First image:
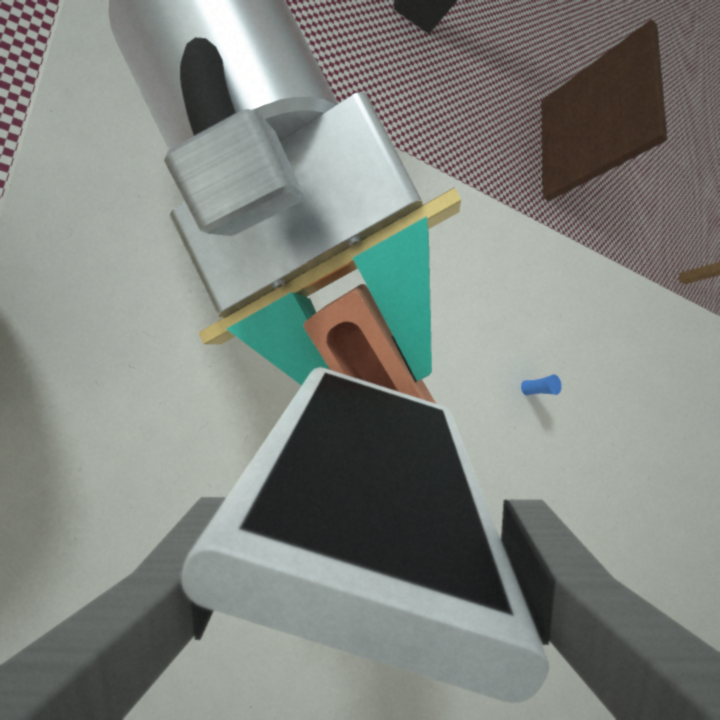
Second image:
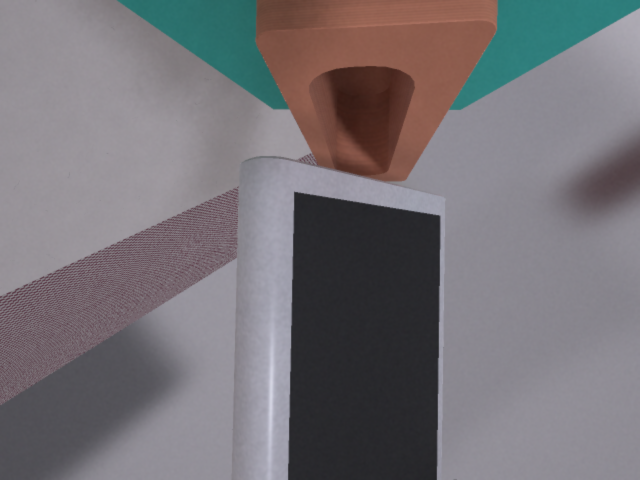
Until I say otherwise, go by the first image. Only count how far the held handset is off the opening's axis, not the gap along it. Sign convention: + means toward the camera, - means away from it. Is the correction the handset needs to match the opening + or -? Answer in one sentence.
The correction is +.
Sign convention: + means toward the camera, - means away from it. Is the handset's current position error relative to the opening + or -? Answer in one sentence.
The error is -.
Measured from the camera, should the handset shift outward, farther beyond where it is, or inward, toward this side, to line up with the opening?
Inward
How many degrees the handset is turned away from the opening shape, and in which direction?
41° counterclockwise
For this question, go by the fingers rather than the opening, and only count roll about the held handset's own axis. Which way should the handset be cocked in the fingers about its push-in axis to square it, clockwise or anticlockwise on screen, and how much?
anticlockwise, 18°
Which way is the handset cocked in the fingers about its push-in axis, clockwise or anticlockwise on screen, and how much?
clockwise, 18°
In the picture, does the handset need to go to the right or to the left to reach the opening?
It needs to go to the left.
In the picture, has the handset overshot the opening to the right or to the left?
It has overshot to the right.
